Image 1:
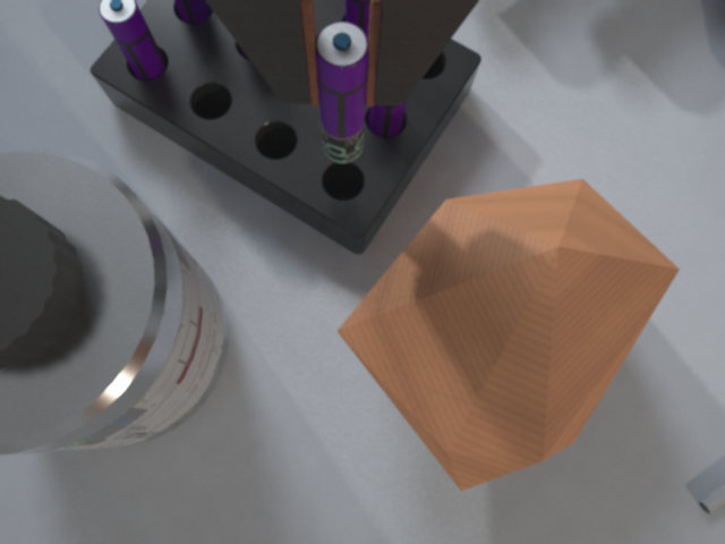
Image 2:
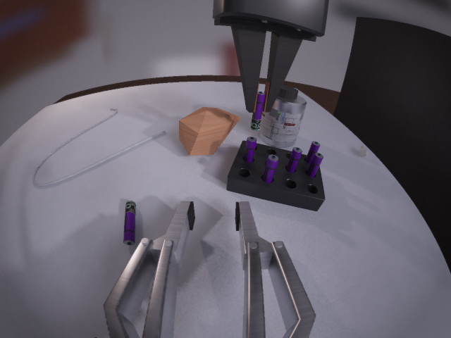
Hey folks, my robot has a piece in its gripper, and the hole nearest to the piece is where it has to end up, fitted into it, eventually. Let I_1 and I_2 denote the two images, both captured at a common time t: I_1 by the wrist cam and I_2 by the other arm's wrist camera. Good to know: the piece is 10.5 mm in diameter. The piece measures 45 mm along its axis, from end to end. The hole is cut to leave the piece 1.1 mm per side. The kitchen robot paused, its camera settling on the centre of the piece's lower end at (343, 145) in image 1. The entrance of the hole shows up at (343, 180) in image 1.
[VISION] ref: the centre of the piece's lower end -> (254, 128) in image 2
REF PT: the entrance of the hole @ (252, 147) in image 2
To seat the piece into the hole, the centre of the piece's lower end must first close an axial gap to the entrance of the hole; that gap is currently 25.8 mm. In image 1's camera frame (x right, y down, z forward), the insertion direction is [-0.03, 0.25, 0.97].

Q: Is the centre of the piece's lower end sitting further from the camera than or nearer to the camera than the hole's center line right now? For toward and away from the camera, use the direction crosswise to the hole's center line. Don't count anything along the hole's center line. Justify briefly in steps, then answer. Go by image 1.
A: Image 1: lower end at (343, 145), hole at (343, 180)
Image 2: lower end at (254, 128), hole at (252, 147)
Let g be the gap along the axis, d the offset away from image 1's camera, and s the offset to the right in image 1
s ≈ 0.0 mm
In image 1 it looks 9.1 mm out along the axis: 0.39 g + 0.92 d = 9.1
In image 2 it looks 22.1 mm out along the axis: 0.84 g - 0.48 d - 0.27 s = 22.1
Solving: g = 25.7 mm, d = -1.0 mm
Answer: Nearer
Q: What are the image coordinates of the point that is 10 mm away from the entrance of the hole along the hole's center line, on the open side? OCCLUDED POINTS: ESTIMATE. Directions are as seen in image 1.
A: (343, 166)
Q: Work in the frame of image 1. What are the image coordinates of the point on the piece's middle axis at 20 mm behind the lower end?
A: (342, 106)
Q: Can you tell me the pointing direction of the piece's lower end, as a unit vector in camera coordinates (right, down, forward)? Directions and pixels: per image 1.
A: [-0.03, 0.25, 0.97]
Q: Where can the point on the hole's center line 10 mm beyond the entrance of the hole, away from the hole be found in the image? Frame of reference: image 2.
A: (253, 140)
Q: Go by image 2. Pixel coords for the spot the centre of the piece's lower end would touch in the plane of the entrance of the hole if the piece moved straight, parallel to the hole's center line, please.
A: (251, 146)
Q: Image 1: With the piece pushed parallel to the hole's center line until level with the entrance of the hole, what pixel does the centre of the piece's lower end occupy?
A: (343, 183)
